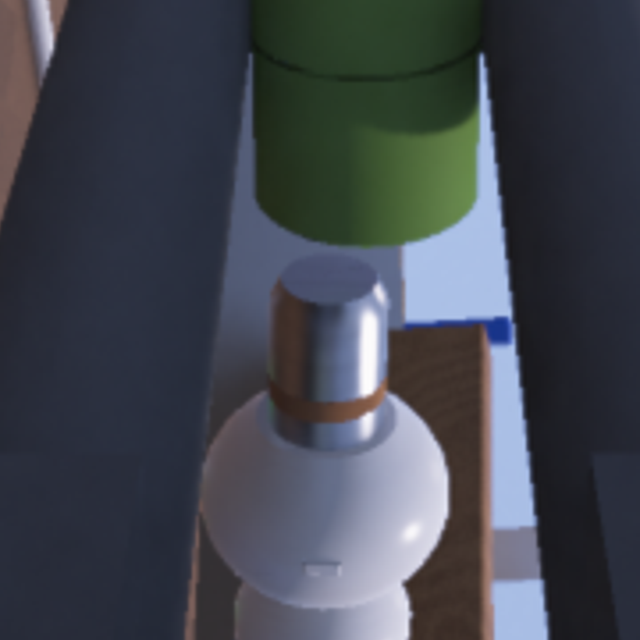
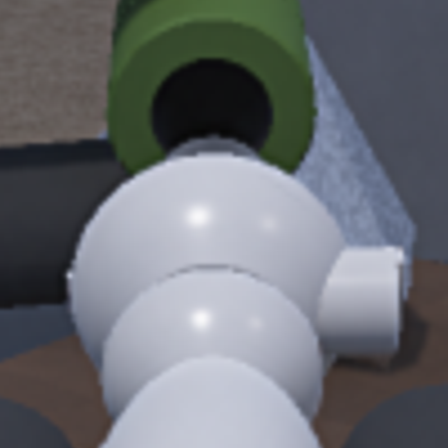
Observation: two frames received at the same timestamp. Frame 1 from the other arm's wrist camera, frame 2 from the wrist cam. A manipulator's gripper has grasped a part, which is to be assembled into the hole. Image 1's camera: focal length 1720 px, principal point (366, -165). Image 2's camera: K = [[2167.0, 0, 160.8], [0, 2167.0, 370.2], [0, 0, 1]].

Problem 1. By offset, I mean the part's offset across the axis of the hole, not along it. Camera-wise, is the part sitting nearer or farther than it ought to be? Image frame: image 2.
farther
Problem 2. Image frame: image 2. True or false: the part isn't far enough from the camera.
False
